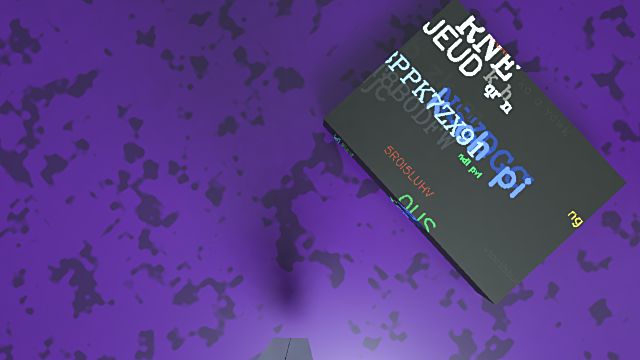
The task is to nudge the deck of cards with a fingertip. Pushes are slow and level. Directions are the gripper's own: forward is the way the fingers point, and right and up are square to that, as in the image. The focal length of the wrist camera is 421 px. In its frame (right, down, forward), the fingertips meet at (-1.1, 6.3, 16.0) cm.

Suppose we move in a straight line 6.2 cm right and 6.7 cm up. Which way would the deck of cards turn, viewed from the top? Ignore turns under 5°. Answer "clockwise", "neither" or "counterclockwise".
neither
